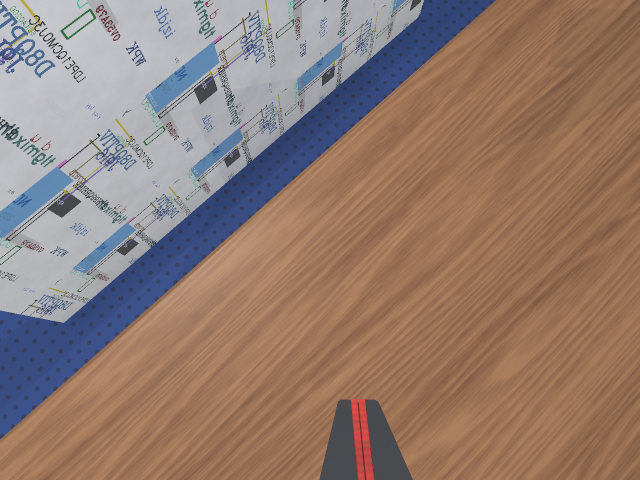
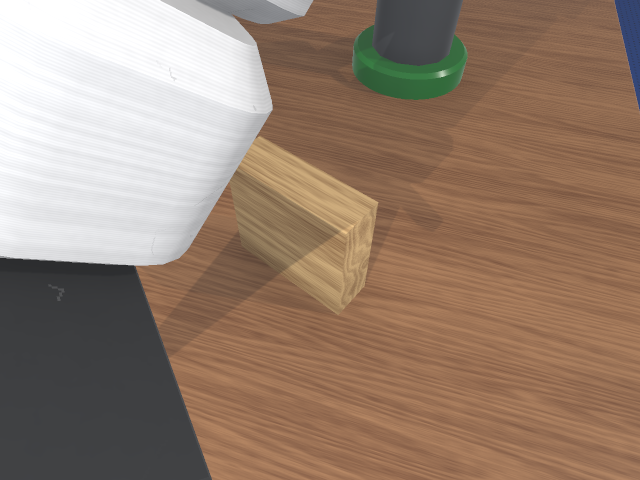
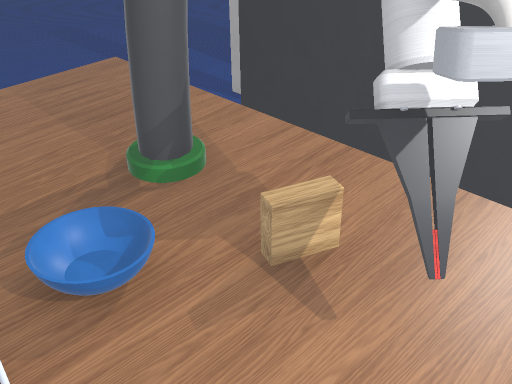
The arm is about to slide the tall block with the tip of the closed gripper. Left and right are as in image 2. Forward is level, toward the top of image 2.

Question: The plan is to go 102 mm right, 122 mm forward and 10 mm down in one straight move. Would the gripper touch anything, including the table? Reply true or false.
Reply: false
